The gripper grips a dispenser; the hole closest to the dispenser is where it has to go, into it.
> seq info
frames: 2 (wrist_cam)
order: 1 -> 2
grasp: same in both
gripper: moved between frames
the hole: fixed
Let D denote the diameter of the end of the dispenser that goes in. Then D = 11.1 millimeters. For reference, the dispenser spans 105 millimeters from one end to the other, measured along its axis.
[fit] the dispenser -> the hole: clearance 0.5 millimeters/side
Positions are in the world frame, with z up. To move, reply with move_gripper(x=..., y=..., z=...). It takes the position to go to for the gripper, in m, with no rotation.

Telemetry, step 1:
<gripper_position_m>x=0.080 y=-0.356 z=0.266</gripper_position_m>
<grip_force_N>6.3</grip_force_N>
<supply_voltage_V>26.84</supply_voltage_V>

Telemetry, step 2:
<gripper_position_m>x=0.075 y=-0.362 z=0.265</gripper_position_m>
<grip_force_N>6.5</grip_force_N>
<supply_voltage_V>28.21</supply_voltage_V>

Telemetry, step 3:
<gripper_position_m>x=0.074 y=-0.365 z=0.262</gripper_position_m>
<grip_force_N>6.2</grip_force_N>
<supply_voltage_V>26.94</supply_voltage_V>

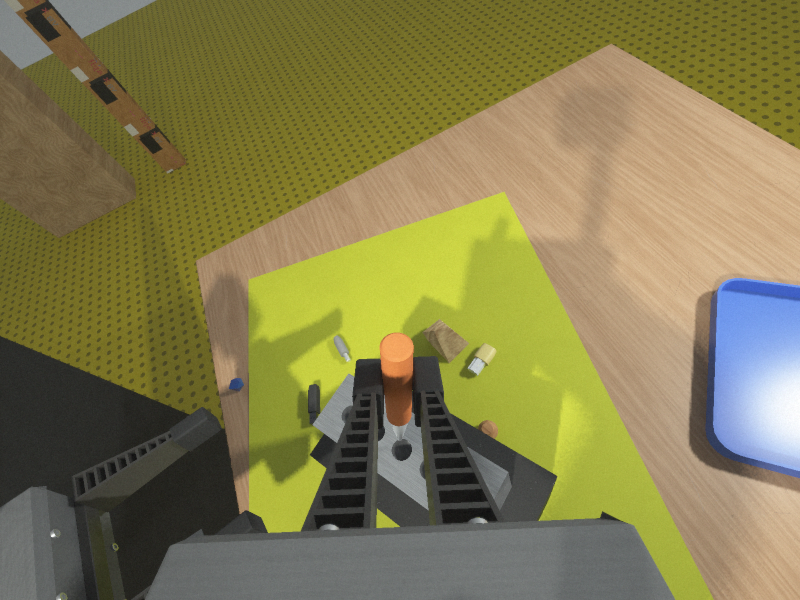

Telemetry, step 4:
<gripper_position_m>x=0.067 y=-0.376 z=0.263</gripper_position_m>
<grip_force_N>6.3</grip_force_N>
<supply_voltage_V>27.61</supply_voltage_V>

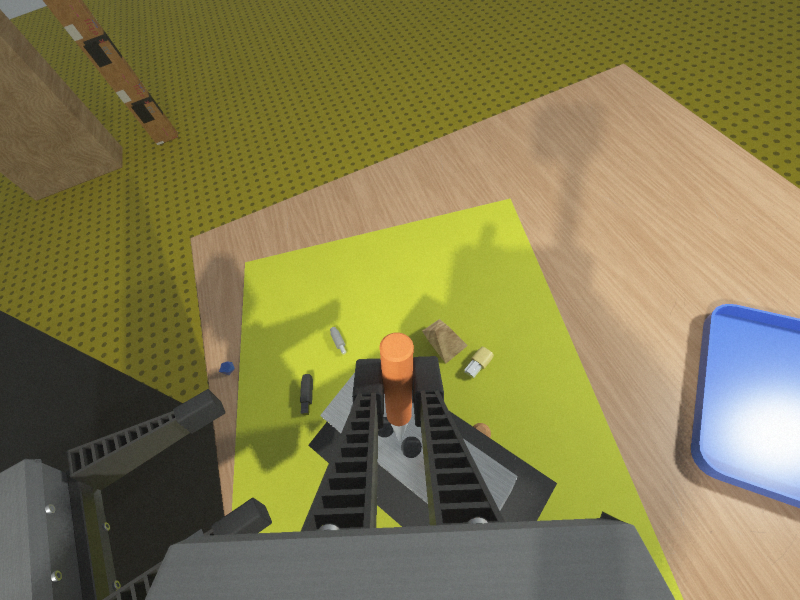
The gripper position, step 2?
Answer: x=0.075 y=-0.362 z=0.265
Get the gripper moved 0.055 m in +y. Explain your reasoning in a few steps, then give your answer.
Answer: Now at x=0.067 y=-0.376 z=0.263
Move by x=0.000 y=0.055 z=0.000
x: 0.067 + 0.000 = 0.067
y: -0.376 + 0.055 = -0.321
z: 0.263 + 0.000 = 0.263
Answer: move_gripper(x=0.067, y=-0.321, z=0.263)
